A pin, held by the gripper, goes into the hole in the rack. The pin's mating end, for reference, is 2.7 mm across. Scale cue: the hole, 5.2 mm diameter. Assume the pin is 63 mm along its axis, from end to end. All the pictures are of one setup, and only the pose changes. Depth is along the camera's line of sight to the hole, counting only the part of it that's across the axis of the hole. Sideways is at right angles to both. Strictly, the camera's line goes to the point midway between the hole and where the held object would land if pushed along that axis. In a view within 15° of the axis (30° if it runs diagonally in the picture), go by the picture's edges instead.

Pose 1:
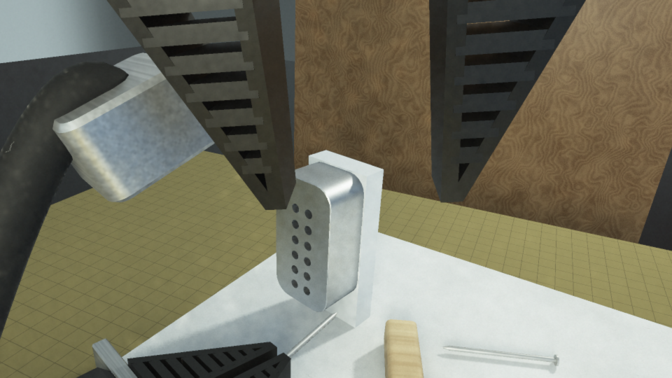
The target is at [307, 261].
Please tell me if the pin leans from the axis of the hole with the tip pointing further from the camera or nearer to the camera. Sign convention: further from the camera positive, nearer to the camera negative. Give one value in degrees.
3.2
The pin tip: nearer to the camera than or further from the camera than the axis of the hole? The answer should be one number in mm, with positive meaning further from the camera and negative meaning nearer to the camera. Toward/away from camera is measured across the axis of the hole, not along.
-11.0
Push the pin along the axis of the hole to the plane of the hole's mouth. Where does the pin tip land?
[347, 304]

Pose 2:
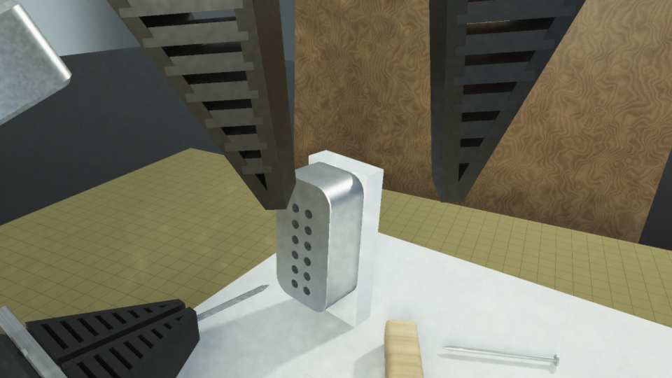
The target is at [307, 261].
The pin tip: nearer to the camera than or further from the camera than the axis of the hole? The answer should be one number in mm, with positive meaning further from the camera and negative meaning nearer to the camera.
0.6
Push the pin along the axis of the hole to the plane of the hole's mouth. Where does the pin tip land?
[307, 263]

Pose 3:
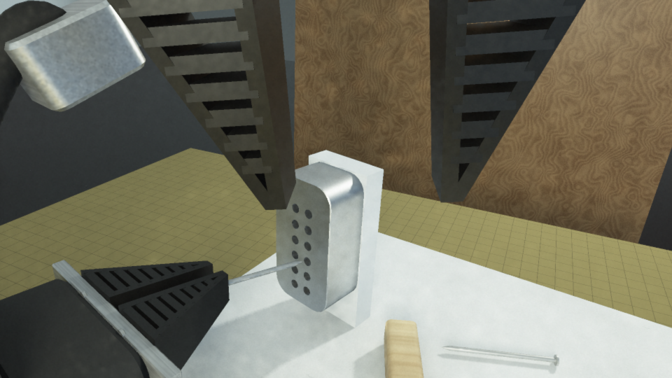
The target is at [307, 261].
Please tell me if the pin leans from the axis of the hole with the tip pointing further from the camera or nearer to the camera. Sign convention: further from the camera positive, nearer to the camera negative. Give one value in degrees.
-18.0
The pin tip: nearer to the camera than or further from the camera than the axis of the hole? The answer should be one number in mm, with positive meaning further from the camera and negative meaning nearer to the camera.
0.1
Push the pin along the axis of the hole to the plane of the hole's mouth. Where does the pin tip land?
[306, 259]

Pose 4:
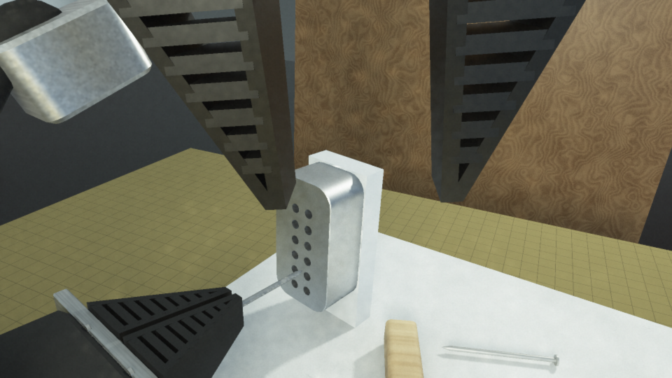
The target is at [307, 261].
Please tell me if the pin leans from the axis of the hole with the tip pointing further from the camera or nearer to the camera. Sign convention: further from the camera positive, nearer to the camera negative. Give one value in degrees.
0.2
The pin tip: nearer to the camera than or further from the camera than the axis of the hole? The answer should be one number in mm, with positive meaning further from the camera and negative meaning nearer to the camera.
-3.0
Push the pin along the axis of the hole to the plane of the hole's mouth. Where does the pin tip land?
[312, 264]

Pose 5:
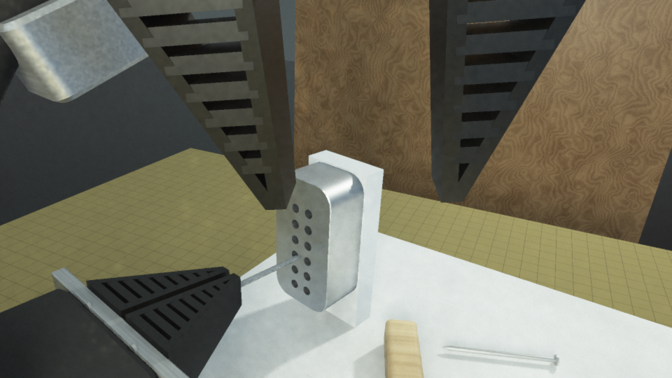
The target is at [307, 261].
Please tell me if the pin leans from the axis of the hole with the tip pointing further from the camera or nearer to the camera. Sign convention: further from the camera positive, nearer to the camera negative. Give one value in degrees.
-0.9
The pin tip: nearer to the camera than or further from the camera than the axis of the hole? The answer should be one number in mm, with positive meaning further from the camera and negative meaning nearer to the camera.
-3.7
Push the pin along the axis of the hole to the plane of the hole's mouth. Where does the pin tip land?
[307, 252]
